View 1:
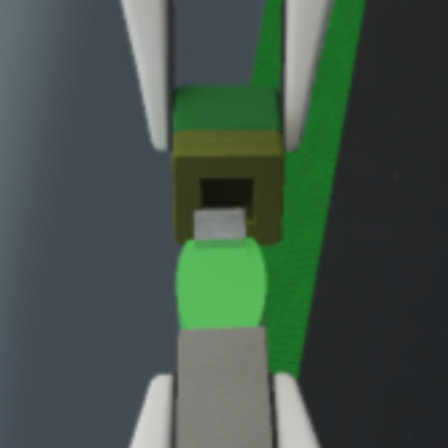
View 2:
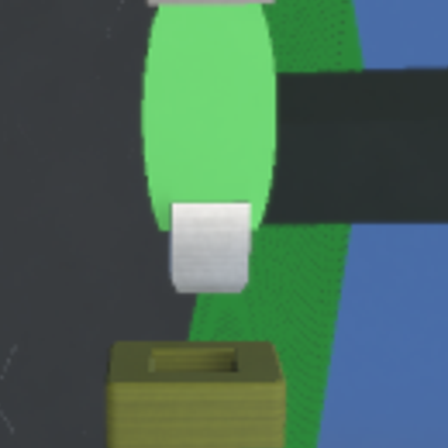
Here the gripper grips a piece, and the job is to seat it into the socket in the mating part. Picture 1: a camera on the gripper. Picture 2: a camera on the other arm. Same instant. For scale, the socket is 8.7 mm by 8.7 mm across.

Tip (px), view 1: (220, 225)
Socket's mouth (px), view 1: (228, 201)
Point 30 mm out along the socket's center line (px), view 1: (231, 316)
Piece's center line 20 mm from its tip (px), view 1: (222, 304)
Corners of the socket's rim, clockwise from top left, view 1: (201, 179), (255, 178), (254, 223), (201, 223)
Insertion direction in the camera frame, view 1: [-0.01, -0.65, 0.76]
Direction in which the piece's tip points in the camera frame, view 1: [-0.01, -0.65, 0.76]
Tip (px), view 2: (207, 286)
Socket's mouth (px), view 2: (193, 360)
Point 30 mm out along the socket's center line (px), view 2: (194, 65)
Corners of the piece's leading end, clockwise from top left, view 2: (175, 280), (235, 279), (240, 292), (178, 293)
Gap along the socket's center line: 8.1 mm
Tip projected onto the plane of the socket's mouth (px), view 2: (207, 362)
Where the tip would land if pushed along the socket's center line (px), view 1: (219, 197)
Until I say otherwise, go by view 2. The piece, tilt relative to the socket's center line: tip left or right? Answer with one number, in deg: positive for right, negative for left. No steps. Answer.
0
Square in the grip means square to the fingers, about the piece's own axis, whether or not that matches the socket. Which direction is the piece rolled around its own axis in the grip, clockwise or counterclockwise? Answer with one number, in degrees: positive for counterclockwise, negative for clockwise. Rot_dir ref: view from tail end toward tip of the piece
+3
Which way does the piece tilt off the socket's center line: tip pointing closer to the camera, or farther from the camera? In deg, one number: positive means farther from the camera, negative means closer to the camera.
0
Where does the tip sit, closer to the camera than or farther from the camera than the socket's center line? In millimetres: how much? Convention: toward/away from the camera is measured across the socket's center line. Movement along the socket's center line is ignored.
0.8 mm closer
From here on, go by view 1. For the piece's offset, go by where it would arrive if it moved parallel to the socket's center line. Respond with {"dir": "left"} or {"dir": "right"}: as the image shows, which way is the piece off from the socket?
{"dir": "left"}
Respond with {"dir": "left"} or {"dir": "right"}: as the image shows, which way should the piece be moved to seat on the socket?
{"dir": "right"}
